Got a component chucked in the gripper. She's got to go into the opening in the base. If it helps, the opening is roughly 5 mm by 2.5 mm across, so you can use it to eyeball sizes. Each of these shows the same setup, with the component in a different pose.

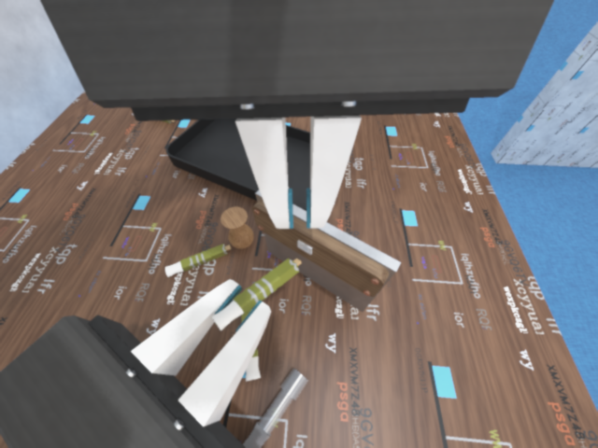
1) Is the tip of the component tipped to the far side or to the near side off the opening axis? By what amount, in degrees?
4° to the far side
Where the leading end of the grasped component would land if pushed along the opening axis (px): (307, 249)
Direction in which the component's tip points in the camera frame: [0.74, -0.49, 0.47]
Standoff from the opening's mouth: 10.5 mm

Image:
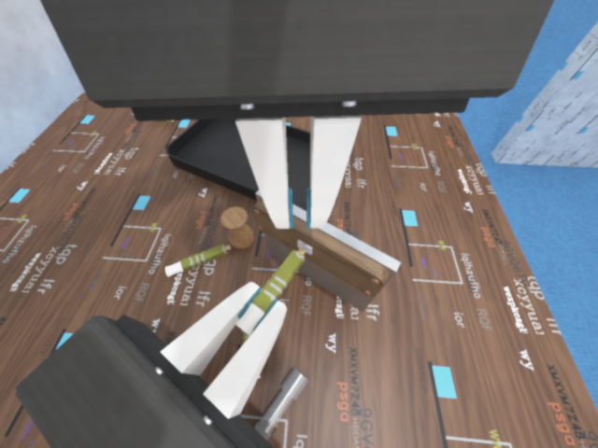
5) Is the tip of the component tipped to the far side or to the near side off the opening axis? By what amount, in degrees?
0°
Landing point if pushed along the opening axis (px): (304, 248)
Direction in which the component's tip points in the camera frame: [0.57, -0.69, 0.45]
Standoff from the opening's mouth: 1.9 mm

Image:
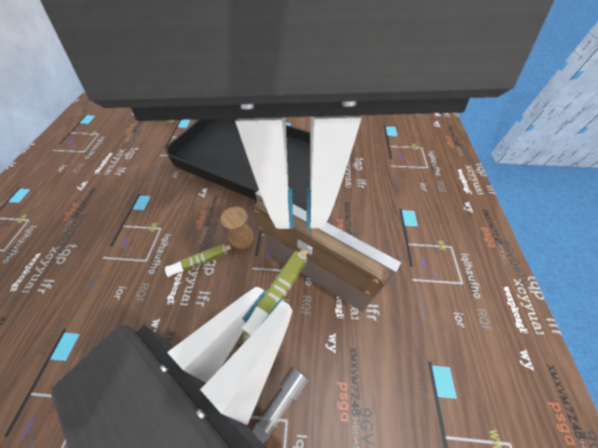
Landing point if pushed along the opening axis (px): (306, 249)
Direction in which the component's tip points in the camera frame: [0.53, -0.71, 0.46]
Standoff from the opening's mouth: 1.4 mm
